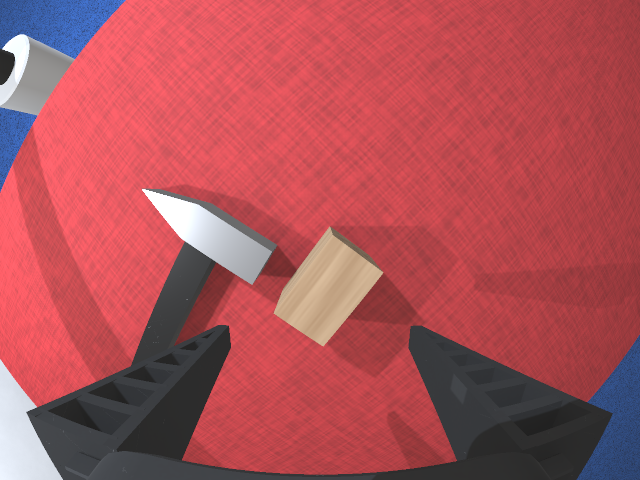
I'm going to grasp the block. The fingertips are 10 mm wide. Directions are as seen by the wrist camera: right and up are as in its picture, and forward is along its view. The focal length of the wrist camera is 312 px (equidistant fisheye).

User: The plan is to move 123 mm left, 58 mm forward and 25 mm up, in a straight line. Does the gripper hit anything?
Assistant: No.

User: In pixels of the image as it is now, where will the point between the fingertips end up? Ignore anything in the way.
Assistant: (132, 263)

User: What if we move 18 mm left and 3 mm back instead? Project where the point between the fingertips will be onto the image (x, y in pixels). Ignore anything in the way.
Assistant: (274, 340)

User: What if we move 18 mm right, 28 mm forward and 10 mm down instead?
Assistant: (355, 340)

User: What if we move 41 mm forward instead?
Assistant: (319, 315)
